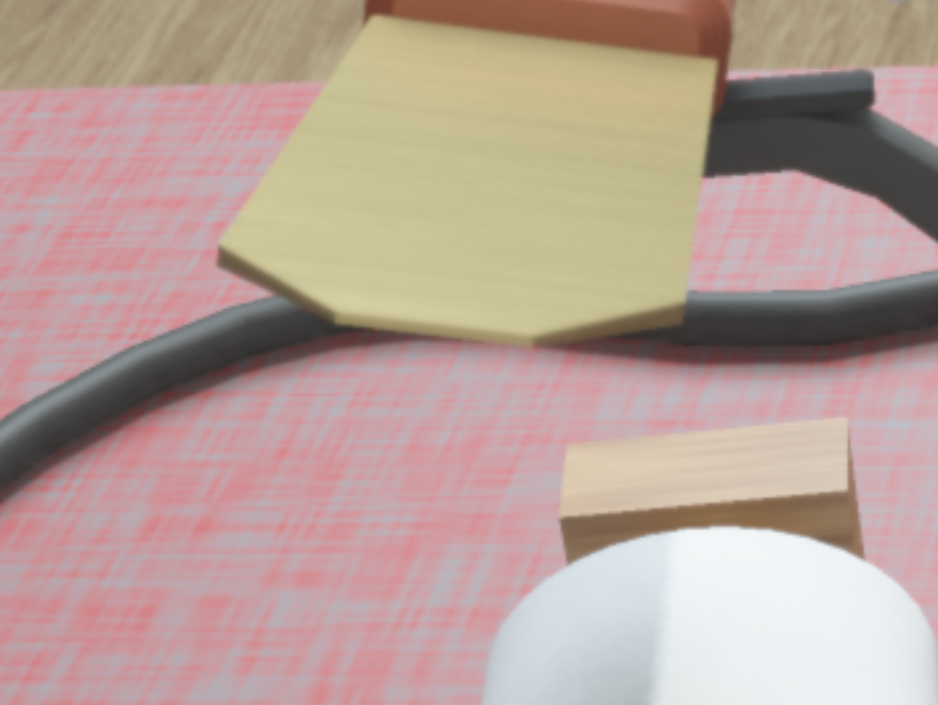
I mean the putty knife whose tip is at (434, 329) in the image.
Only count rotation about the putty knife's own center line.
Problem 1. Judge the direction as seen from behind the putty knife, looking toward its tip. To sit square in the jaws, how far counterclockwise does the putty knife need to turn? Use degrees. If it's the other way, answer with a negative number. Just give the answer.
-12
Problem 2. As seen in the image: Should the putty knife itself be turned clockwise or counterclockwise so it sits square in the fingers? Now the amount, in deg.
Counterclockwise, 12°
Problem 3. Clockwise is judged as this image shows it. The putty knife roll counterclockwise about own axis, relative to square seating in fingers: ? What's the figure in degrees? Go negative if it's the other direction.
-12
